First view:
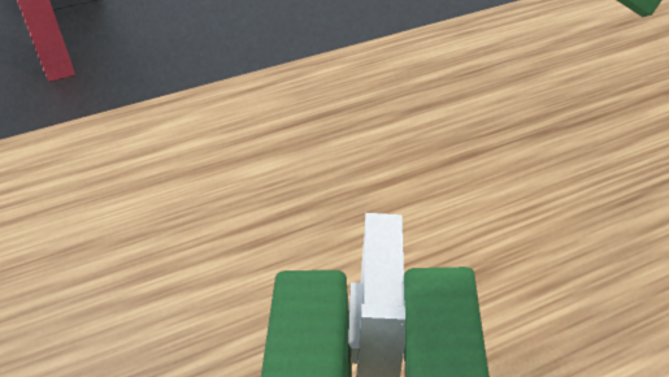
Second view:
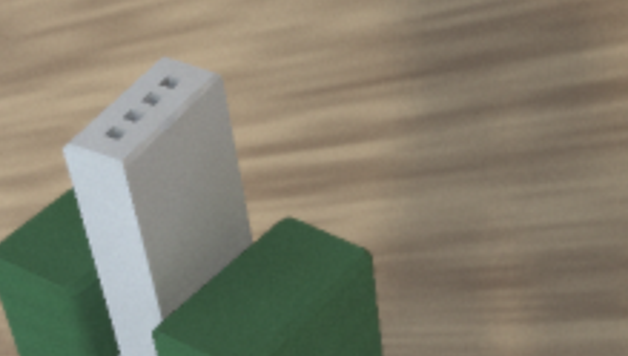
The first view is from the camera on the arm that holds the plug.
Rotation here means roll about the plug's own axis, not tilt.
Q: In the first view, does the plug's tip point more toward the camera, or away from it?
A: Away

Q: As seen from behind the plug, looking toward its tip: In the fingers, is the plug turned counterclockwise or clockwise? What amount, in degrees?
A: Clockwise, 6°
